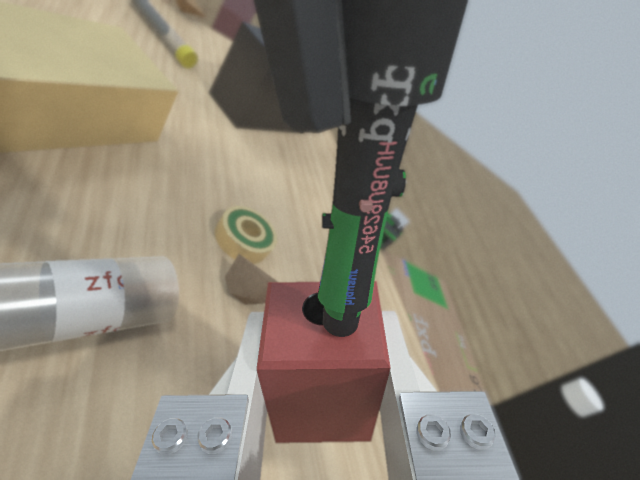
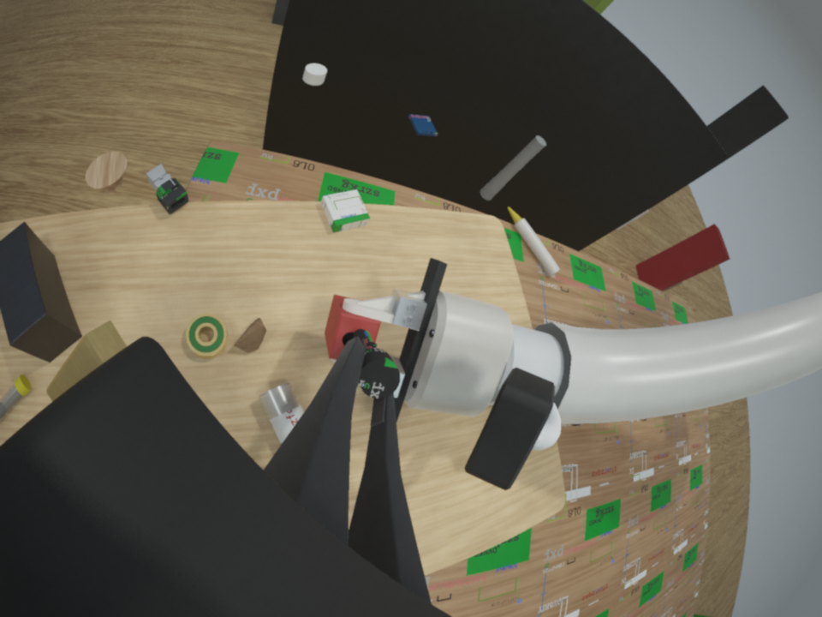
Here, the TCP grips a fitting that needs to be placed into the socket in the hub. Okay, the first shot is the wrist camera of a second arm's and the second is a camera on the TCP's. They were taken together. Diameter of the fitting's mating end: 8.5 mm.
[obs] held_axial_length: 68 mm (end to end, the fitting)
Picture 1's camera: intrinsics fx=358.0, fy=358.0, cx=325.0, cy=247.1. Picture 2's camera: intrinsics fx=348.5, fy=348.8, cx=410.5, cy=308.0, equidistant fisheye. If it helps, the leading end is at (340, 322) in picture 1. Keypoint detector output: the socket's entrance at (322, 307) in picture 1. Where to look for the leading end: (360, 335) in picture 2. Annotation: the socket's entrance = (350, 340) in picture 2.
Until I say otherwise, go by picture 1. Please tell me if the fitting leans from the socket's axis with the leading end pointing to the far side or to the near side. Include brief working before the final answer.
If it were straight, the fitting would be seen about 35° from end-on
It's seen about 39° from end-on
Its rear end leans 39 - 35 = 4° to the far side, so its leading end points to the near side
Answer: near side
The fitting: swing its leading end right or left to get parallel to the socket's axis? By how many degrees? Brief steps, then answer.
Leading end at (340, 322)
50 mm back along its center line: (377, 106)
If it were straight, that would be at (352, 114)
The difference has a component of 26.7 px right
At about 6.99 px/mm, that's 26.7 / 6.99 = 3.8 mm
Its rear end leans asin(3.8 / 50) = 4° that way, so its leading end points left
Answer: right, 4°
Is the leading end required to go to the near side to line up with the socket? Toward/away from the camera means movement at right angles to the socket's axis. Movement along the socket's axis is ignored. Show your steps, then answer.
Picture 1: leading end at (340, 322), socket at (322, 307)
Picture 2: leading end at (360, 335), socket at (350, 340)
Let g be the gap along the axis, d the offset away from picture 1's camera, and s the offset to the right in picture 1
s ≈ 4.2 mm
In picture 1 it looks -3.4 mm out along the axis: 0.6 g + 0.8 d - 0.03 s = -3.4
In picture 2 it looks -0.5 mm out along the axis: 0.38 g - 0.54 d - 0.75 s = -0.5
Solving: g = 0.6 mm, d = -4.5 mm
Answer: no
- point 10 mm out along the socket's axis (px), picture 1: (322, 281)
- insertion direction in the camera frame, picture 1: [-0.01, 0.73, 0.69]
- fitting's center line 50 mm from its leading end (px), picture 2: (372, 364)
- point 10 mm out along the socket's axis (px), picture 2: (353, 346)
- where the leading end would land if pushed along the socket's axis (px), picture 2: (360, 335)
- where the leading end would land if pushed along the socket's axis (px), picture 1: (340, 324)
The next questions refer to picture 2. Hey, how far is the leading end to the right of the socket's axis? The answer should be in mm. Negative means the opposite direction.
+6.2
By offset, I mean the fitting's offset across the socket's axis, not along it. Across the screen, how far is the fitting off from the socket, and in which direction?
6.2 mm to the right
